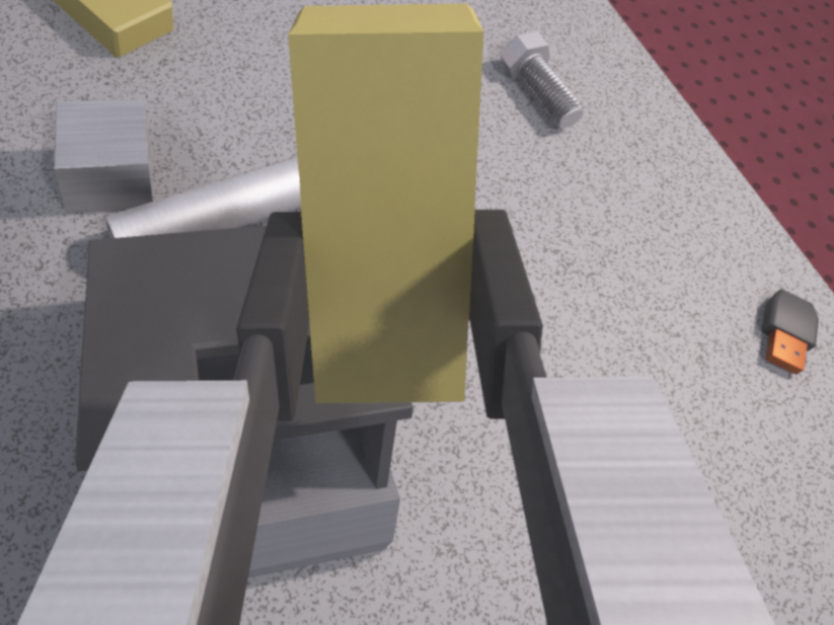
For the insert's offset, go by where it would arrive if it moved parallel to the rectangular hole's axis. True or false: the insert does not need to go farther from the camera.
False
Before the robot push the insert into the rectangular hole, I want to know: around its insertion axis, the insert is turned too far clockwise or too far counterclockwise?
Too far clockwise
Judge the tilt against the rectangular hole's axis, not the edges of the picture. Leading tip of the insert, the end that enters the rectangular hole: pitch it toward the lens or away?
Away
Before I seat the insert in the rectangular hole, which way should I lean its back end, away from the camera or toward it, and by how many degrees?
Toward the camera, by 6 degrees.
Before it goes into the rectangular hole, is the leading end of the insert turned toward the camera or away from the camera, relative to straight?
toward
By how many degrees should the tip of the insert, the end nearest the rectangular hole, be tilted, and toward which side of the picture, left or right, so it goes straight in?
6° to the left
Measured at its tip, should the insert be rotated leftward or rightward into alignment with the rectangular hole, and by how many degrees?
Leftward, 6°
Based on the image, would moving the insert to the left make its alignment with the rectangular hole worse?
No
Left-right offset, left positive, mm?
-27.7 mm
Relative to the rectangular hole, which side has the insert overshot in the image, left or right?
Right
